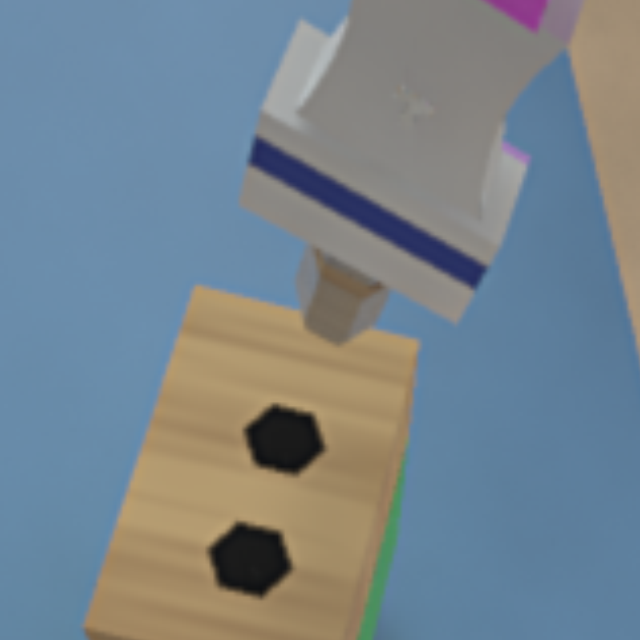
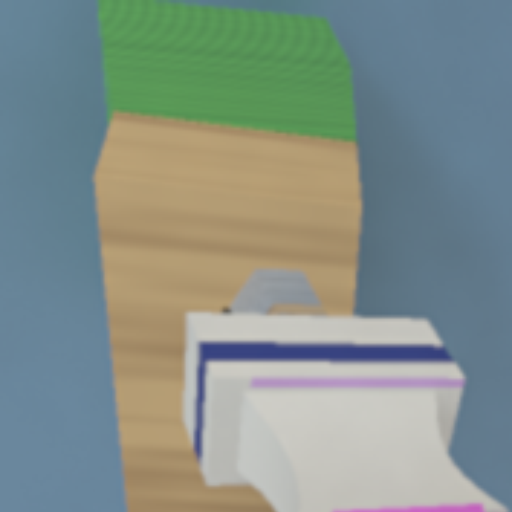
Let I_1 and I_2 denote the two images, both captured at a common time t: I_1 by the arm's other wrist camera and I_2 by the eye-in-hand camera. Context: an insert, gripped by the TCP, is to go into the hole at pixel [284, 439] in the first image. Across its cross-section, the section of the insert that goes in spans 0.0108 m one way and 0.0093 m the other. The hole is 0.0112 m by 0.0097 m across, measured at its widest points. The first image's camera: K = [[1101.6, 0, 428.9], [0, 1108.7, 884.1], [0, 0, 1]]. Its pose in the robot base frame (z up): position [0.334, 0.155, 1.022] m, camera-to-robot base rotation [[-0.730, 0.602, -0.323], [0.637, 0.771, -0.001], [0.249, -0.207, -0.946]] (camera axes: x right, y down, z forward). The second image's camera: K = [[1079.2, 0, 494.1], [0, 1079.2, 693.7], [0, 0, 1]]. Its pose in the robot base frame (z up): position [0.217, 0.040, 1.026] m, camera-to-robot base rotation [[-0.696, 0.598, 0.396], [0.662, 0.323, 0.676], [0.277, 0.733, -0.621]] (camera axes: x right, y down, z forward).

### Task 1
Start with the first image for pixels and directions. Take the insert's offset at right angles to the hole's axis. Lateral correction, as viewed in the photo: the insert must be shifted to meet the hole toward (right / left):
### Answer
Left

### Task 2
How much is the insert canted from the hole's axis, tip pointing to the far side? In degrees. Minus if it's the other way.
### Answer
4

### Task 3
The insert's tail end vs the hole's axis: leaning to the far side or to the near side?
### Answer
Near side

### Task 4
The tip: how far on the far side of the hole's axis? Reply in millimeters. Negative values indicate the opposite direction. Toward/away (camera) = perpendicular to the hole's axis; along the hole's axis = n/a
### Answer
11

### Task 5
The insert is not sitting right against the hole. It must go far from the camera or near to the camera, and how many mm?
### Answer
Near to the camera, by 11 mm.

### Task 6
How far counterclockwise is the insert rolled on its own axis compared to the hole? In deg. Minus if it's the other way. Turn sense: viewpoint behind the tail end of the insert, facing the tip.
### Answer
-4

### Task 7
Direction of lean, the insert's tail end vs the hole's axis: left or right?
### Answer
Right
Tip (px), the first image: (330, 314)
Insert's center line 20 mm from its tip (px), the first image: (380, 189)
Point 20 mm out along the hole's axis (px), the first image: (277, 324)
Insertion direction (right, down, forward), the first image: [-0.09, 0.25, 0.96]
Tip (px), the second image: (271, 299)
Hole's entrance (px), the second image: (246, 344)
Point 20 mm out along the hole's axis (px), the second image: (240, 433)
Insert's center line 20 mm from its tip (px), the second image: (318, 393)
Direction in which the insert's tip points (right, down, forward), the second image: [-0.37, -0.72, 0.59]
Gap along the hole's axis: 10 mm
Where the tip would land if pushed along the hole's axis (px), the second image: (273, 260)
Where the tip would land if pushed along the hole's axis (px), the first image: (330, 369)

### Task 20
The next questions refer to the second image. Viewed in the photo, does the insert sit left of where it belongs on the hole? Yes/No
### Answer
No
